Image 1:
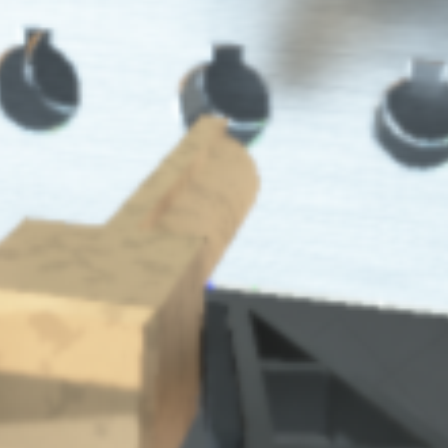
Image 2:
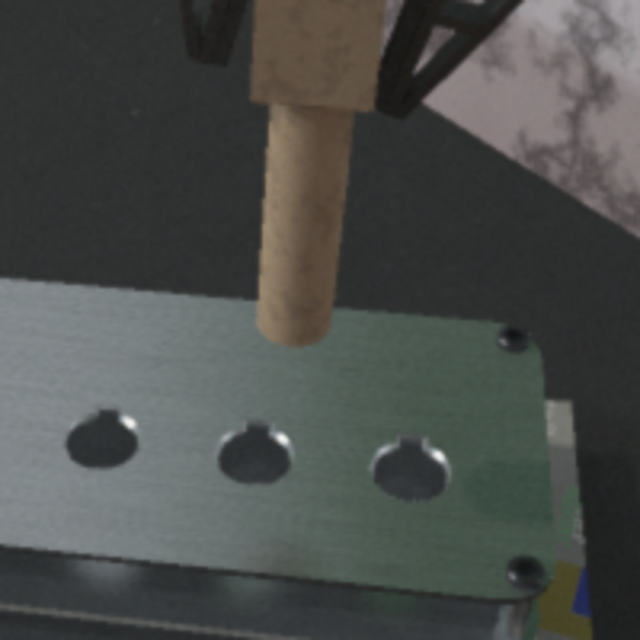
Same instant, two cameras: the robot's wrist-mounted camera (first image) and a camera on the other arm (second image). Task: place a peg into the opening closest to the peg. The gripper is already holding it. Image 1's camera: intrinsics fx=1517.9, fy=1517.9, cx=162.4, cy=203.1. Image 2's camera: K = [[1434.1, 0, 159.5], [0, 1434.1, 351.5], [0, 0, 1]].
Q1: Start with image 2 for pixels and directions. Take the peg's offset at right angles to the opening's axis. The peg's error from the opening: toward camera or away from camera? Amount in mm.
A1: Toward camera, 1.4 mm.
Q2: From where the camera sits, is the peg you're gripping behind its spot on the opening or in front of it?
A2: In front
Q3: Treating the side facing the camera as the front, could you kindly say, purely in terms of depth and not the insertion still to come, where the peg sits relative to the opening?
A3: In front of it
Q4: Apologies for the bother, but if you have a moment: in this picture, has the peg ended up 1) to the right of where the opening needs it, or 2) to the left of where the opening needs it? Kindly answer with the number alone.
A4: 1
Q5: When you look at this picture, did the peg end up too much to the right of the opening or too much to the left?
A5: right
